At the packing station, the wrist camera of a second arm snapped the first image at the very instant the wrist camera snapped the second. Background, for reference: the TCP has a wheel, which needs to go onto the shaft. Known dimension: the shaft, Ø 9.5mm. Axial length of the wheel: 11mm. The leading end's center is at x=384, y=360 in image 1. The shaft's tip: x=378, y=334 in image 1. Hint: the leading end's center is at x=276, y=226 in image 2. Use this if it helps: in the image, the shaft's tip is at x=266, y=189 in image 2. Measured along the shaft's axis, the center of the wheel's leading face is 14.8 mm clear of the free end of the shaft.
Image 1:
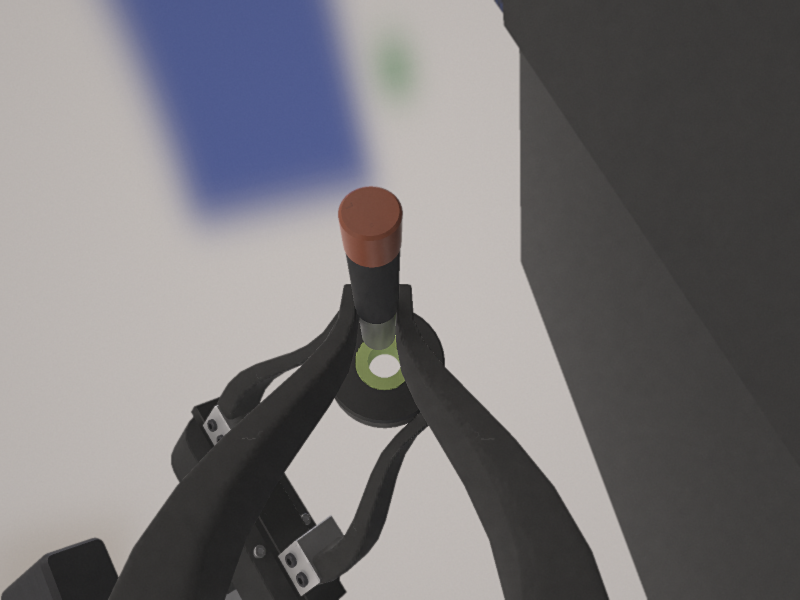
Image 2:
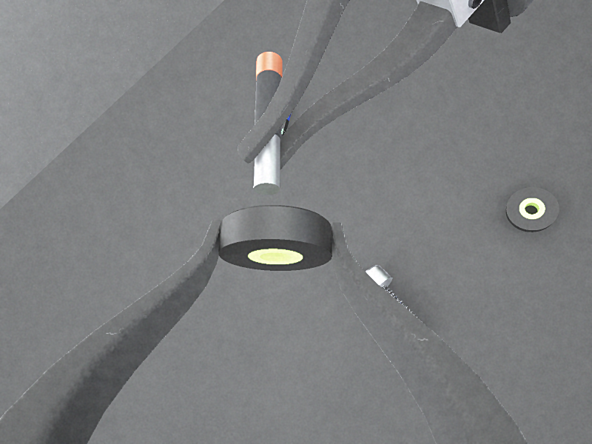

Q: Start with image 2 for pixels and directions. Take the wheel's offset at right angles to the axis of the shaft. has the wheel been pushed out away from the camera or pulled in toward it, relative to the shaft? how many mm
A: pulled in toward the camera, 1 mm

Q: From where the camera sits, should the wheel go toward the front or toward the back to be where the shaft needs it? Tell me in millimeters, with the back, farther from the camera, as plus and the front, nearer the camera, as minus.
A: +1 mm

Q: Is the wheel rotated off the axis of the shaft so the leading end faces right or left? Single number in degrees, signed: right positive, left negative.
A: 1

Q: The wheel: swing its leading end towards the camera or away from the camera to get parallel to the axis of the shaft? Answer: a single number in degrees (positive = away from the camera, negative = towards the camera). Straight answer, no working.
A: 1
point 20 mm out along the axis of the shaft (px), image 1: x=380, y=355
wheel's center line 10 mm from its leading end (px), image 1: x=384, y=368
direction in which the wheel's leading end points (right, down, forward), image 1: [0.00, -0.39, -0.92]
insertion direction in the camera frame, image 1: [0.00, -0.41, -0.91]
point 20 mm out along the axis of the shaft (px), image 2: x=265, y=241
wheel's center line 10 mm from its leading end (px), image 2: x=275, y=254
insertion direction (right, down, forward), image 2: [0.00, -0.92, 0.39]
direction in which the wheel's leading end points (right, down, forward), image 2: [0.02, -0.92, 0.38]
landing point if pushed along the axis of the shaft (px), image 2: x=276, y=188
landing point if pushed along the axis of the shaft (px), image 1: x=383, y=345

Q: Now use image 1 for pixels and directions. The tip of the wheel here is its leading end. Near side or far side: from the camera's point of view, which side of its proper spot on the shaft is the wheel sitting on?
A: Near side
